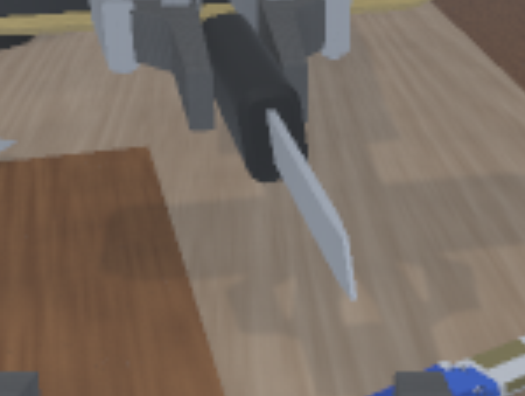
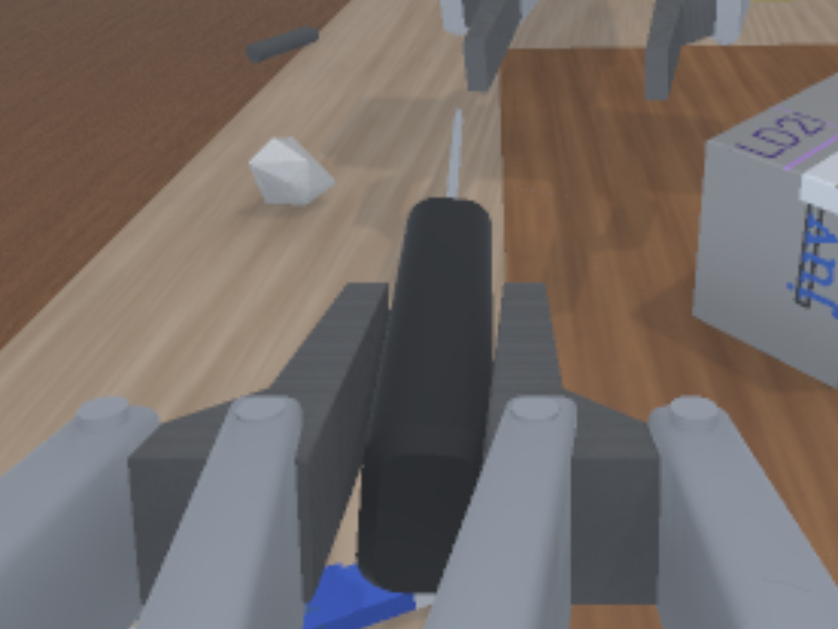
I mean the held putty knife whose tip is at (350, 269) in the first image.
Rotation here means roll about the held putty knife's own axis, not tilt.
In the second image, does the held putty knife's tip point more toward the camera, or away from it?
away
